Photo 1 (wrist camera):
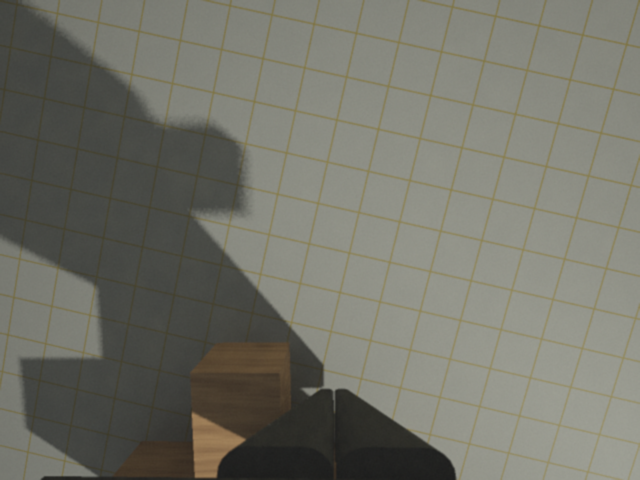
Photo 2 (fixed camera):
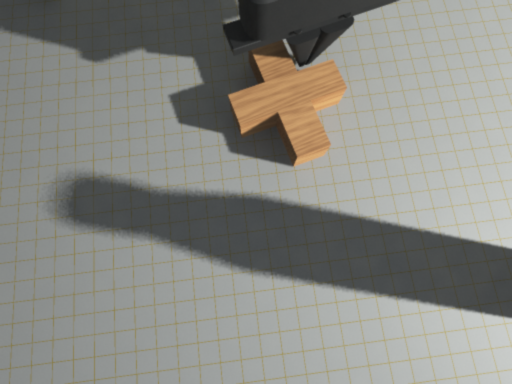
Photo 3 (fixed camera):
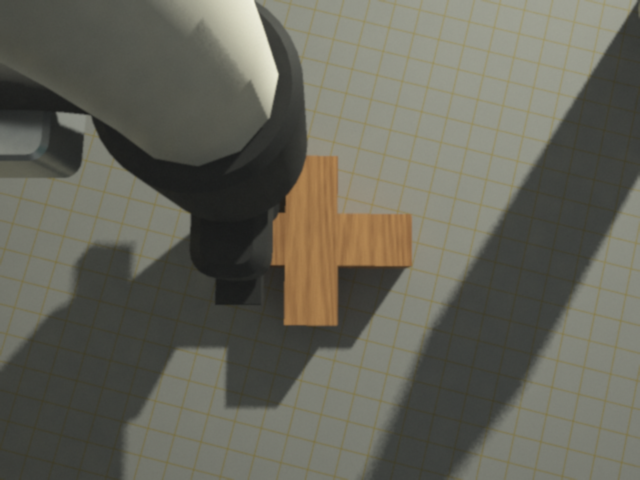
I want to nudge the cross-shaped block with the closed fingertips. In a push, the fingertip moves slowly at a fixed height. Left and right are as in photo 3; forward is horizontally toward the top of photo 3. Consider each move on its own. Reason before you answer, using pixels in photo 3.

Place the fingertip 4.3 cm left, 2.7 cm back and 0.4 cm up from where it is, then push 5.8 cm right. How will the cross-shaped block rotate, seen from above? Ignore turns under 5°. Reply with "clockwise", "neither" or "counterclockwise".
Center of mass: [311, 241]
Path: [167, 241] to [281, 242]
The line of the push goes through the center of mass.
That leaves almost no lever to turn it.
Answer: neither

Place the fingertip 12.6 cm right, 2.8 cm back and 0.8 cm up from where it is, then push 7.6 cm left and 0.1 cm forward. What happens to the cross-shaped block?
Center of mass: [311, 241]
Path: [503, 241] to [350, 240]
Looking along the push, its line passes 0.1 cm right of the center of mass.
That leaves almost no lever to turn it.
Answer: It slides along with almost no turn.

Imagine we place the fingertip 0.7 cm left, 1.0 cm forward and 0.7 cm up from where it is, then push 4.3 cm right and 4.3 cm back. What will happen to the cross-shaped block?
Center of mass: [311, 241]
Path: [240, 167] to [324, 252]
Looking along the push, its line passes 0.1 cm left of the center of mass.
That leaves almost no lever to turn it.
Answer: It slides along with almost no turn.

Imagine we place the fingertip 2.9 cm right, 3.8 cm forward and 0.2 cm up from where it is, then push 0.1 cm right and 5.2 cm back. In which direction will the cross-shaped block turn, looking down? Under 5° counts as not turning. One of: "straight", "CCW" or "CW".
Center of mass: [311, 241]
Path: [309, 116] to [311, 215]
The line of the push goes through the center of mass.
That leaves almost no lever to turn it.
Answer: straight

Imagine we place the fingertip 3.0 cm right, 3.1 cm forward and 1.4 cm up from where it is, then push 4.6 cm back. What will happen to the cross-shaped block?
Center of mass: [311, 241]
Path: [312, 123] to [311, 213]
The line of the push goes through the center of mass.
That leaves almost no lever to turn it.
Answer: It slides along with almost no turn.
